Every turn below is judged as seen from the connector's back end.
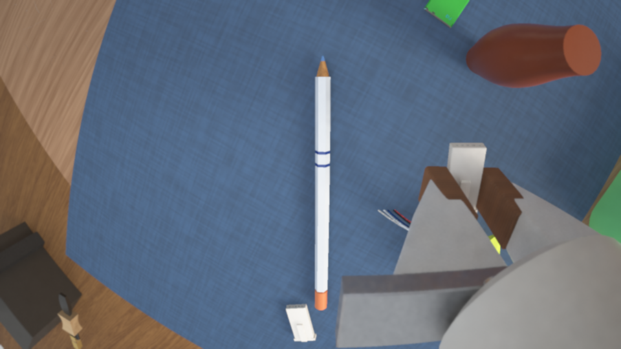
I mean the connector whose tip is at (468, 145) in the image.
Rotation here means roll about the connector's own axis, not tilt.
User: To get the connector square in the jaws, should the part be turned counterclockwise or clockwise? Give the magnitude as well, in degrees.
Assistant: clockwise, 8 degrees
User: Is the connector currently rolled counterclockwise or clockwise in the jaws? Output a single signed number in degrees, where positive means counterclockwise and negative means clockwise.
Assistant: 8
